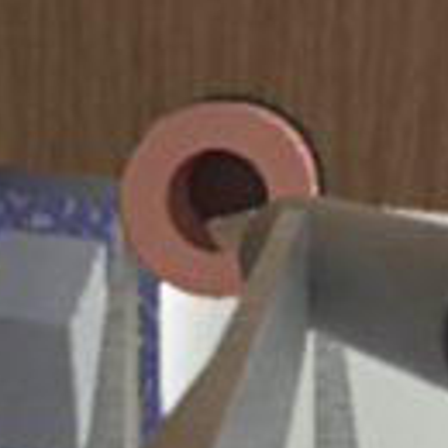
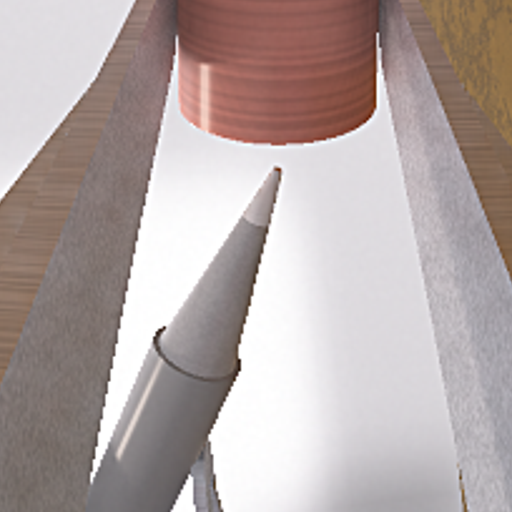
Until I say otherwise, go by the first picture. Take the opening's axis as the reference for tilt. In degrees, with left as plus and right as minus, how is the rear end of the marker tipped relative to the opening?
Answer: -21°

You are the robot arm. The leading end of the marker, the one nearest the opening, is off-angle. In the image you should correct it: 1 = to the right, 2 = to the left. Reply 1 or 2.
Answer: 1

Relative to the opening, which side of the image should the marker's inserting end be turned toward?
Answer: Right

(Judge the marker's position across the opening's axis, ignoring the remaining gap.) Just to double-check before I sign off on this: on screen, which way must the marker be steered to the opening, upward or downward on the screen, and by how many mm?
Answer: Upward, 3.0 mm
